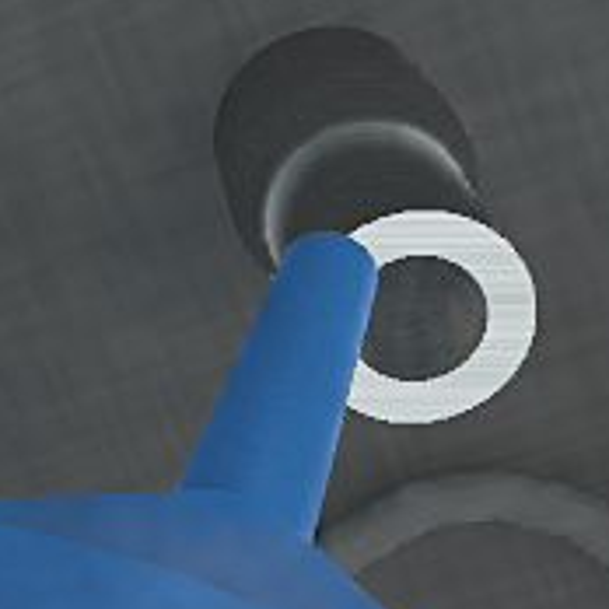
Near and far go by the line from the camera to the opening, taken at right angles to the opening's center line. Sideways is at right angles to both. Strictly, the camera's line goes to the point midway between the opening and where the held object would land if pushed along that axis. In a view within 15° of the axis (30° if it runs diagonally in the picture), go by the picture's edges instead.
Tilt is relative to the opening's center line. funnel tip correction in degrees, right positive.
-20

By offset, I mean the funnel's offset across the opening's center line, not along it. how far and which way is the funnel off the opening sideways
4.1 mm left

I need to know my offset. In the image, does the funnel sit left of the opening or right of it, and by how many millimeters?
Left of it, 4.1 mm

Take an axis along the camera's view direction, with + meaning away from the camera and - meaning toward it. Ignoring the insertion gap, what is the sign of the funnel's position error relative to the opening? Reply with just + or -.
-

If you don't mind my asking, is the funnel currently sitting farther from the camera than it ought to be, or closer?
closer
